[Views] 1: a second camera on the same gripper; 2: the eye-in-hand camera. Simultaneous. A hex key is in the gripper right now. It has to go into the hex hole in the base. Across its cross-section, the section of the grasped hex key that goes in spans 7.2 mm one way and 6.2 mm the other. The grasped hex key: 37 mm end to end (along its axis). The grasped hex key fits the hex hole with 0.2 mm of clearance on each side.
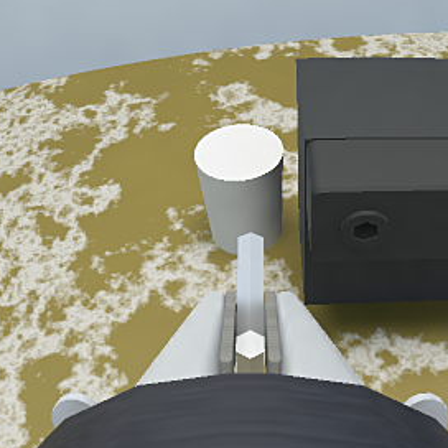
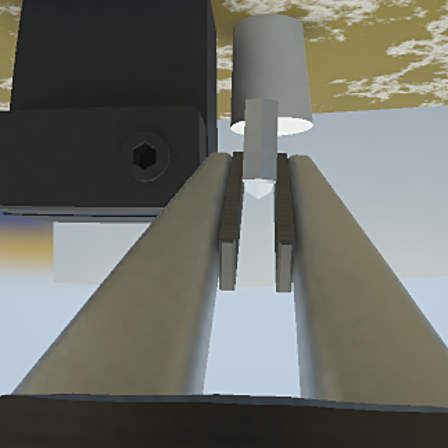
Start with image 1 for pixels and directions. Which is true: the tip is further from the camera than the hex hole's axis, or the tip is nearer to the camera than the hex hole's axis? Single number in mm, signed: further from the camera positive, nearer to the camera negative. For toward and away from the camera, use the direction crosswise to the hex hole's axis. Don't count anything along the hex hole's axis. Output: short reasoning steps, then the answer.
Image 1: tip at (250, 240), hex hole at (365, 232)
Image 2: tip at (258, 184), hex hole at (144, 155)
Let g be the gap along the axis, d the offset away from image 1's camera, and s the offset to the right in image 1
s ≈ -30.5 mm
In image 1 it looks -2.5 mm out along the axis: 0.74 g + 0.67 d + 0.08 s = -2.5
In image 2 it looks -12.1 mm across the axis (down is positive): -0.73 d + 0.68 s = -12.1
Solving: g = 10.6 mm, d = -11.8 mm
So: -11.8

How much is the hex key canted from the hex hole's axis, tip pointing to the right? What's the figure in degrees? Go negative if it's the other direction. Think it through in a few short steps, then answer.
Tip at (250, 240)
30 mm back along its center line: (250, 341)
If it were straight, that would be at (250, 340)
The difference has a component of 0.6 px to the left
At about 4.44 px/mm, that's 0.6 / 4.44 = 0.1 mm
Its back end leans asin(0.1 / 30) = 0° that way
So: 0

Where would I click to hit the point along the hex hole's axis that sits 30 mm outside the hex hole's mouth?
(379, 321)

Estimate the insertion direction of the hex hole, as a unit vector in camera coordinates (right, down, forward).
[0.00, -0.82, 0.57]

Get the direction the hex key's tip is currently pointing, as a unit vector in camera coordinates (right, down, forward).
[0.00, -0.83, 0.56]

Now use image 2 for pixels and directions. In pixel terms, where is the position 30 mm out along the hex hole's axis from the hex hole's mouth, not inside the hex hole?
(116, 132)

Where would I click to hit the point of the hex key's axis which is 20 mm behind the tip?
(259, 172)

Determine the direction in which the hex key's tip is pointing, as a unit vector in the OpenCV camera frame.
[-0.01, 0.26, 0.97]

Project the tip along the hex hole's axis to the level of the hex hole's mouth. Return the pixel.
(258, 189)

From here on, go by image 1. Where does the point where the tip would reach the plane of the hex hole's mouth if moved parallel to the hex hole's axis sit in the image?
(250, 210)

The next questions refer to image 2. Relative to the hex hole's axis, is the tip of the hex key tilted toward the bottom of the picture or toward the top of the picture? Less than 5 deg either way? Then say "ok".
ok
